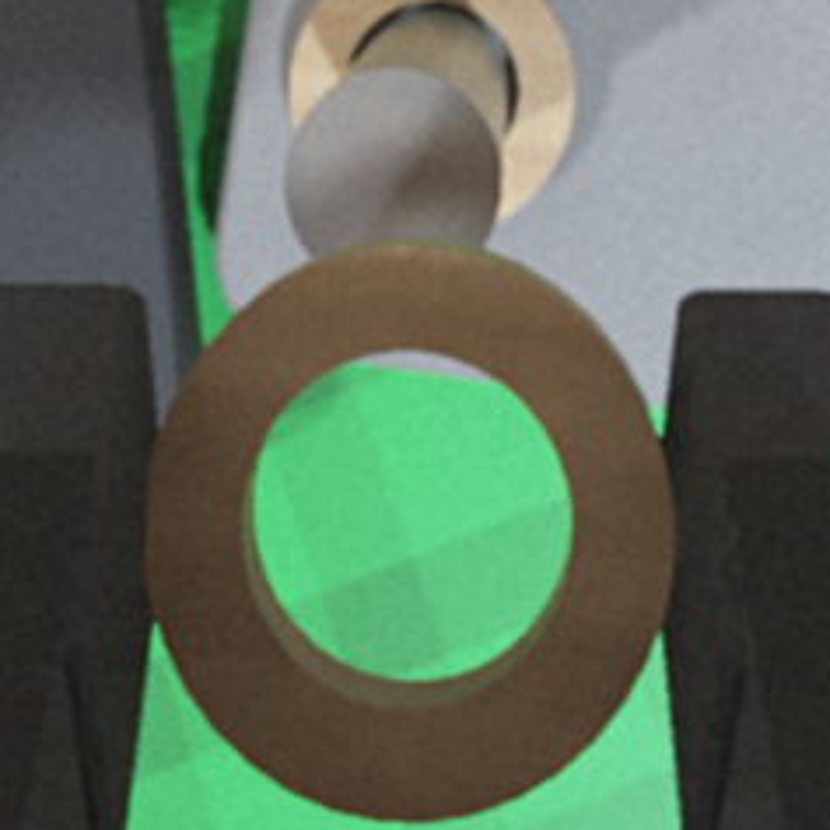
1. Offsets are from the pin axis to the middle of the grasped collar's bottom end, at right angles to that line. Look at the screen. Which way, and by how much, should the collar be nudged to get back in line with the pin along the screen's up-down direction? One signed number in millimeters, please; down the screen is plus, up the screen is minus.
-13.2 mm
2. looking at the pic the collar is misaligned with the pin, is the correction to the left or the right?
to the left
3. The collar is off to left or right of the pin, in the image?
Right
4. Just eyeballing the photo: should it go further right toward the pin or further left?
It should go further left.
